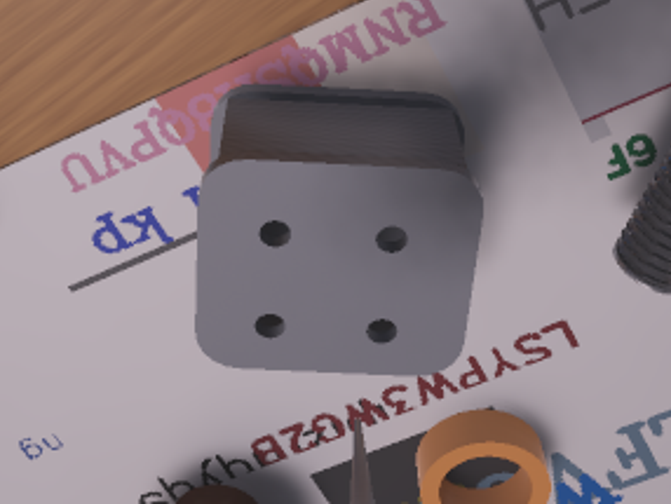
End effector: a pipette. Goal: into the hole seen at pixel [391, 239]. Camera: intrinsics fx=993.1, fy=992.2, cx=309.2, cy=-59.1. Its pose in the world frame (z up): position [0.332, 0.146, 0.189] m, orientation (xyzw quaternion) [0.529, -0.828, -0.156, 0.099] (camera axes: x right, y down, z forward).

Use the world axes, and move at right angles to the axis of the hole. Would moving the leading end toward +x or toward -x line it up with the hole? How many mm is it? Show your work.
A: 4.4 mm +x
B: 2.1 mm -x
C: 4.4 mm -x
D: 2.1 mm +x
Move to the right ≈ 8.6 mm, along [-0.34, -0.94, 0.00]
Move away from the viewer ≈ -0.9 mm, along [-0.94, 0.34, 0.00]
x: 8.6 × -0.34 + -0.9 × -0.94 = -2.1 mm
Answer: B
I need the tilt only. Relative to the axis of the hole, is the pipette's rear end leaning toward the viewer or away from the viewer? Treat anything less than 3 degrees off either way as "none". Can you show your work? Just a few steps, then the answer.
Leading end at [357, 421]
10 mm back along its center line: [360, 476]
If it were straight, that would be at [360, 476]
The difference has a component of 0.0 px toward the viewer
At about 4.99 px/mm, that's 0.0 / 4.99 = 0.0 mm
Its rear end leans asin(0.0 / 10) = 0° that way
Answer: none
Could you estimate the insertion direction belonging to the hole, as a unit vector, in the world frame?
[0.00, 0.00, -1.00]
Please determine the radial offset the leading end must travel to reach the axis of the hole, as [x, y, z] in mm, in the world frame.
[-2.1, -8.4, 0.0]
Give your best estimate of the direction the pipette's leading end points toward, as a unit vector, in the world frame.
[0.00, 0.00, -1.00]
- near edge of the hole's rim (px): [390, 226]
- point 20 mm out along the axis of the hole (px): [400, 312]
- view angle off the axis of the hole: 38 degrees
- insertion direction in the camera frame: [0.00, -0.36, 0.93]
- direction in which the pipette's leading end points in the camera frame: [0.00, -0.36, 0.93]
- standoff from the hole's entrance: 42.2 mm
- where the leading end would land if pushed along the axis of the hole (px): [348, 246]
